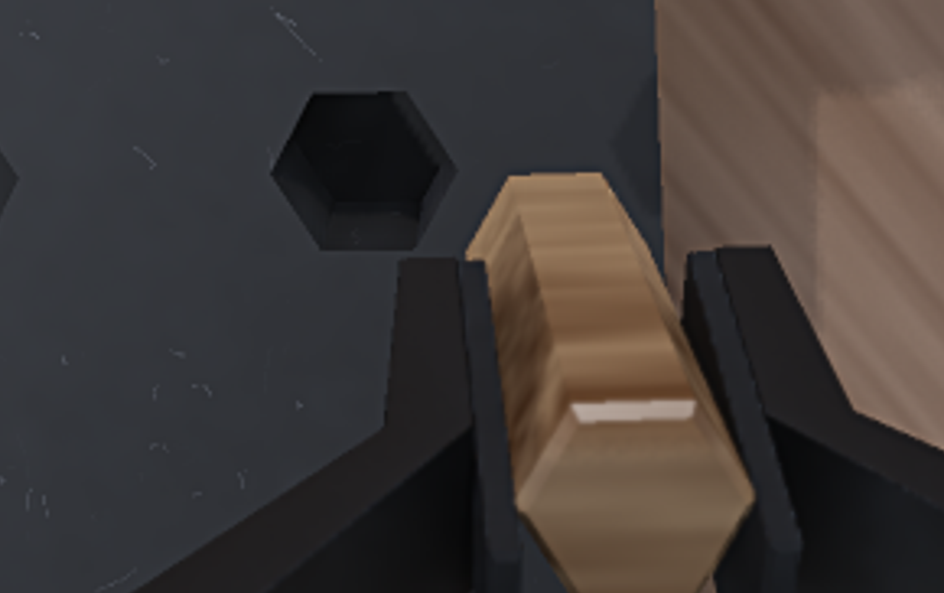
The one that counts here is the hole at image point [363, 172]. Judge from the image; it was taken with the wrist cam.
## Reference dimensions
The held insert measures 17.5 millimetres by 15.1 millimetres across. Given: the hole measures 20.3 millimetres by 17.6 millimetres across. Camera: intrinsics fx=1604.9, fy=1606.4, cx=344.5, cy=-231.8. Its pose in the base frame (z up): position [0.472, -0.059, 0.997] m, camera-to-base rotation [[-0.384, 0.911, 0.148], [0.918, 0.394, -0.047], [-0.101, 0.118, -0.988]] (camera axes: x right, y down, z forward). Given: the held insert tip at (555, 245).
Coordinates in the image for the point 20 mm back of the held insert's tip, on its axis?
(586, 347)

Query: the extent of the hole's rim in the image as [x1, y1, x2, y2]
[275, 91, 453, 251]

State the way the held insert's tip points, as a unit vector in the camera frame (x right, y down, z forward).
[0.00, -0.14, 0.99]

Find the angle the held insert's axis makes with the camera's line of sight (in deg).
25

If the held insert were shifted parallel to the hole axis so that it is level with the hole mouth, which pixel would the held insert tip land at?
(551, 189)

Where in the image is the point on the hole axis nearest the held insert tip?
(350, 226)

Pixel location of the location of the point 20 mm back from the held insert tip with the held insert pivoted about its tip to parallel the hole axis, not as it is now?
(561, 342)

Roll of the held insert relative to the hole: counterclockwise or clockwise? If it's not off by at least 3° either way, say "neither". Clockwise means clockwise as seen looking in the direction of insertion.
neither

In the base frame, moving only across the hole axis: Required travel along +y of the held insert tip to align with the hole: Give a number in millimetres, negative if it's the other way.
-18.9

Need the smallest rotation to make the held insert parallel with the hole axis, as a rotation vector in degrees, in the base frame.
[6, 1, 0]

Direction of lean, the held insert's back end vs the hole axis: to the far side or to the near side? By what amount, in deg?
1° to the far side

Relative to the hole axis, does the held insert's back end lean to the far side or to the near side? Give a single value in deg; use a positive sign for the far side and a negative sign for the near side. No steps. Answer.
1

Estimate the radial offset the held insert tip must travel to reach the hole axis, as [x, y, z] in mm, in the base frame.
[6.7, -18.9, 0.0]

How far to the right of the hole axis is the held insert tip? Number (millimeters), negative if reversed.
20.0

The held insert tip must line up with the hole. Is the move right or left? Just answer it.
left

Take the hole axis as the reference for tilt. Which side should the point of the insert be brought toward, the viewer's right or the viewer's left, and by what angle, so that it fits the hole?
The viewer's right, 6°

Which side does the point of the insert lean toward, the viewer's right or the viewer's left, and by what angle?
The viewer's left, 6°
